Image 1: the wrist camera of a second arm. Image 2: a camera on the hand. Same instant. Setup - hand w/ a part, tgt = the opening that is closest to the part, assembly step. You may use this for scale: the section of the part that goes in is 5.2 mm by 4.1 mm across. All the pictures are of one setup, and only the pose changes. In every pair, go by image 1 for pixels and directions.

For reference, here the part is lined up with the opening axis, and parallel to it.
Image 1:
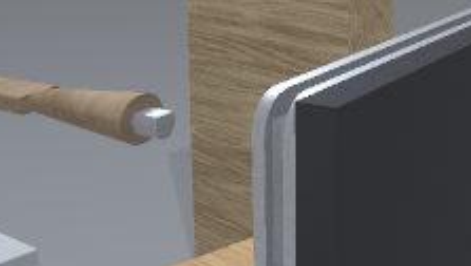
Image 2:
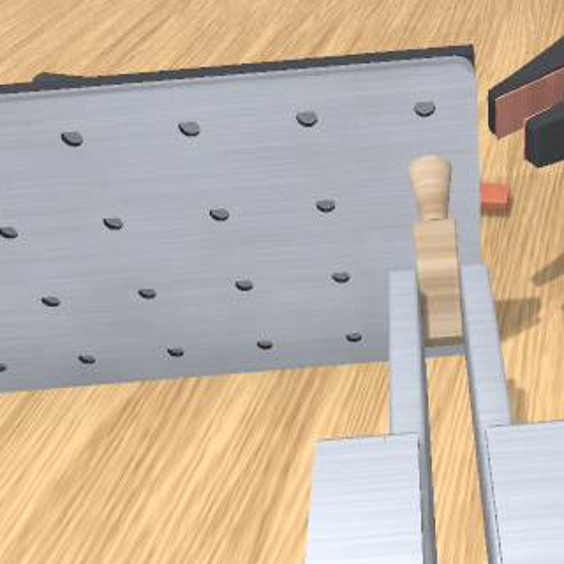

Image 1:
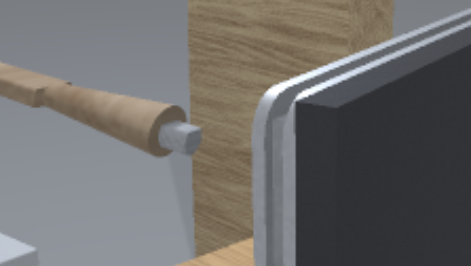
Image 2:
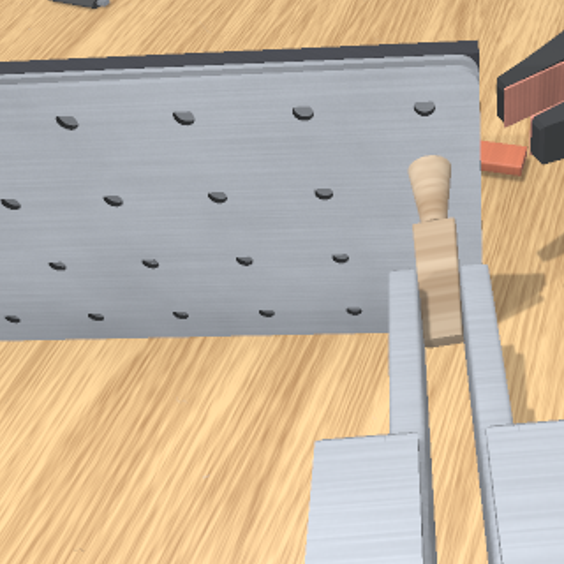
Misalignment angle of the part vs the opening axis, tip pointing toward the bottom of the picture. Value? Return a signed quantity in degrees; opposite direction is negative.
6

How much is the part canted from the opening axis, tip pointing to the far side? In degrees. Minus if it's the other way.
7
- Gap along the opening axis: 20 mm

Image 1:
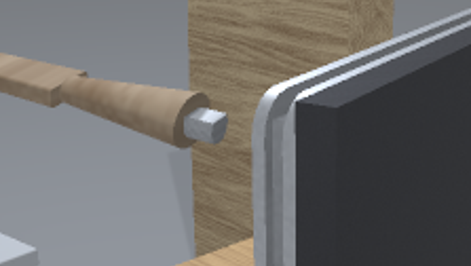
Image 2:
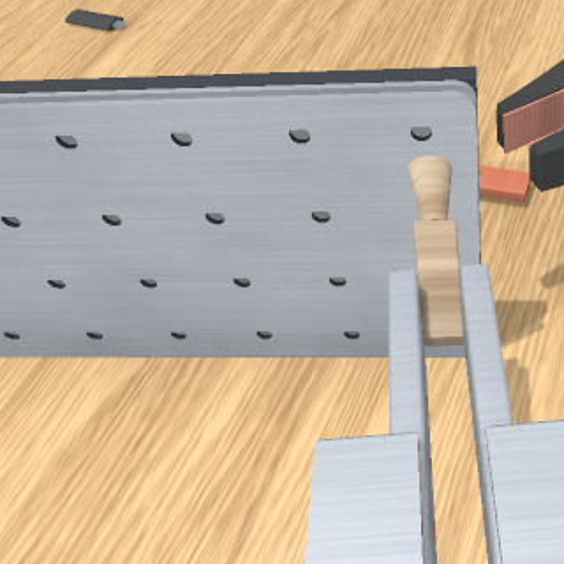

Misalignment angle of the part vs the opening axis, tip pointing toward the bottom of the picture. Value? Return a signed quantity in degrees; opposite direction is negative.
4

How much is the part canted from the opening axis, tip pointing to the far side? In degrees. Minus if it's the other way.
8
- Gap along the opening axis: 14 mm
